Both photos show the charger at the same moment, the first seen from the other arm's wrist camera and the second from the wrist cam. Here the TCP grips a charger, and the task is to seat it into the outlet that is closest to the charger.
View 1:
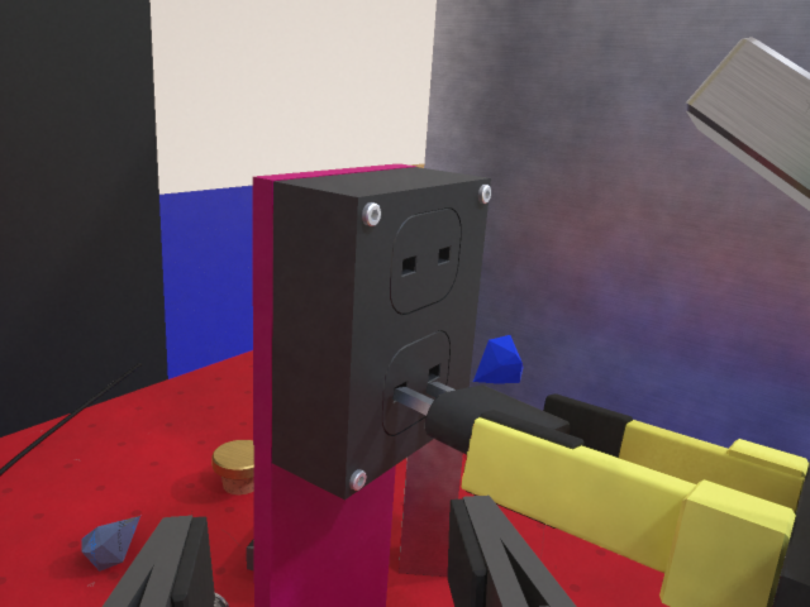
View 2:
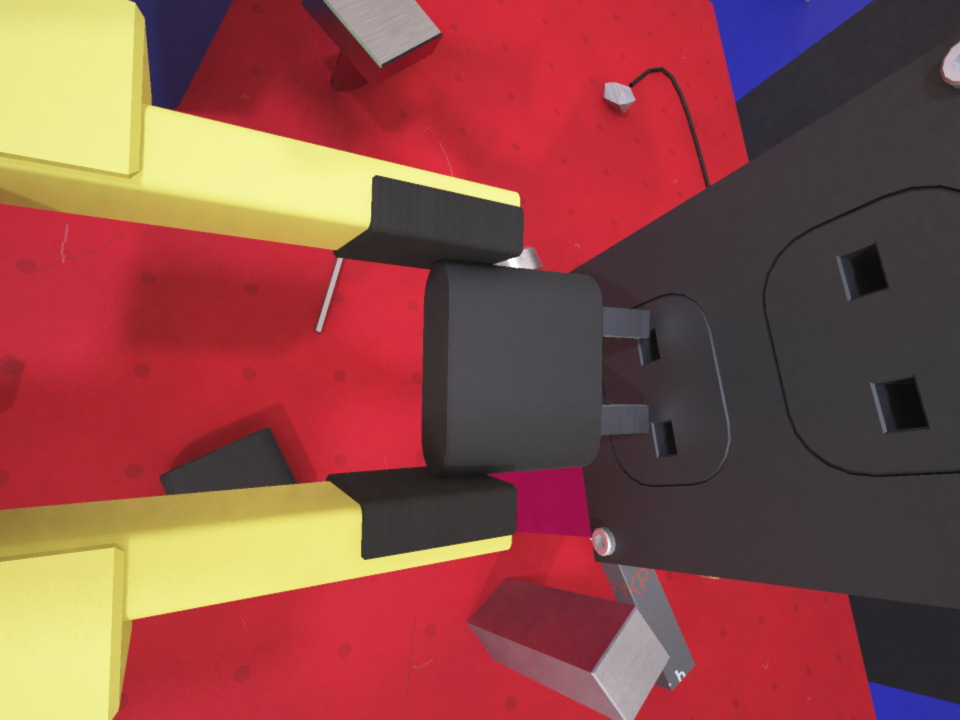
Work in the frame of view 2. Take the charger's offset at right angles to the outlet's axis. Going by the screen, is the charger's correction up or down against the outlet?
The correction is down on the screen.

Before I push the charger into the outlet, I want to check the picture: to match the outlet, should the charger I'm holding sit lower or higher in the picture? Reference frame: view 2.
lower

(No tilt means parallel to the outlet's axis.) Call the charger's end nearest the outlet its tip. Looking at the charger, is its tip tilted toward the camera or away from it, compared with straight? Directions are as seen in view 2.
toward

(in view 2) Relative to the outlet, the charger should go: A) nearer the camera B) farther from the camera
A

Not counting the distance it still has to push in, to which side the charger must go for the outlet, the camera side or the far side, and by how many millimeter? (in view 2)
To the camera side, 1.7 mm.

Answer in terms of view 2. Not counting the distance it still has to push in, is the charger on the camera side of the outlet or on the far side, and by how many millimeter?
On the far side, 1.7 mm.

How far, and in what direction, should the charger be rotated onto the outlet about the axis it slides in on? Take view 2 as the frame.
14 degrees counterclockwise

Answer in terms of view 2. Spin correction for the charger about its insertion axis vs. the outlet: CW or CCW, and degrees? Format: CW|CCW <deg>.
CCW 14
